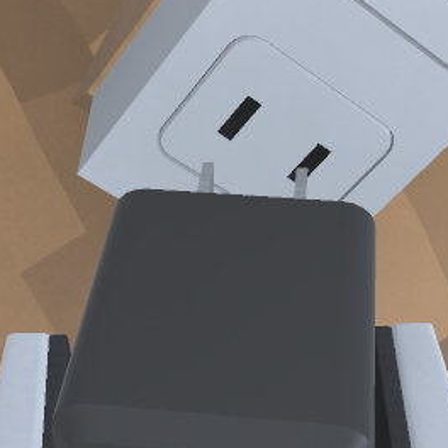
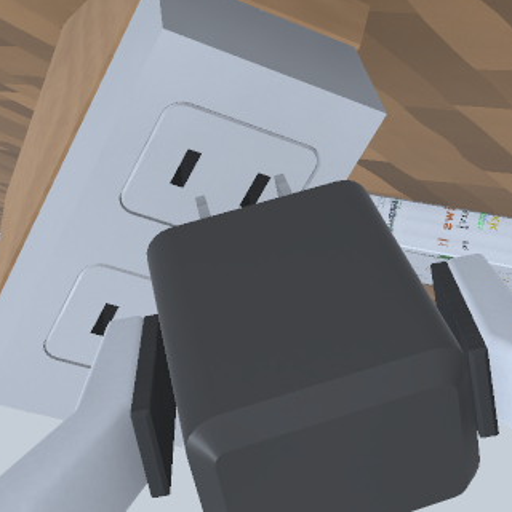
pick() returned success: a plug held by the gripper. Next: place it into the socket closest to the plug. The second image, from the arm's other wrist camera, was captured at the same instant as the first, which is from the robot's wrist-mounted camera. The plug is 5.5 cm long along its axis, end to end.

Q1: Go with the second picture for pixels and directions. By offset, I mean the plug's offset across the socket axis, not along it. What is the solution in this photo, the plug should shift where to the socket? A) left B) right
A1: A

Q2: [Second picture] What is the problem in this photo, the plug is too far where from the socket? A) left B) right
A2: B

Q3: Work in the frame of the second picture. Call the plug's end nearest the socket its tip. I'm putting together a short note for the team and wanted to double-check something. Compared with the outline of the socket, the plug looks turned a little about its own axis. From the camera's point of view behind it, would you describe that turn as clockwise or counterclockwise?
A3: Counterclockwise

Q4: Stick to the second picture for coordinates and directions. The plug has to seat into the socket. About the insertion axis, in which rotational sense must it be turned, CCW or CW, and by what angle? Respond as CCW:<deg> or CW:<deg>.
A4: CW:36

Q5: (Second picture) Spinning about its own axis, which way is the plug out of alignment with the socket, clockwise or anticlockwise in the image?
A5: It's out anticlockwise.

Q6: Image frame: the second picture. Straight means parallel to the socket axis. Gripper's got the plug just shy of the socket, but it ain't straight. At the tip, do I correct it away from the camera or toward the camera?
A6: Toward

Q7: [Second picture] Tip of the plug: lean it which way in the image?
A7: Right

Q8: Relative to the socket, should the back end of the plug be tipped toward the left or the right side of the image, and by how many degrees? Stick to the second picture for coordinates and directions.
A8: Toward the left side, 5 degrees

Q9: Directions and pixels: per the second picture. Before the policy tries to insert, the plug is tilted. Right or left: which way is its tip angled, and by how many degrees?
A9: Left, 5 degrees

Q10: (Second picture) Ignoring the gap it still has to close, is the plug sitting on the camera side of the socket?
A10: Yes
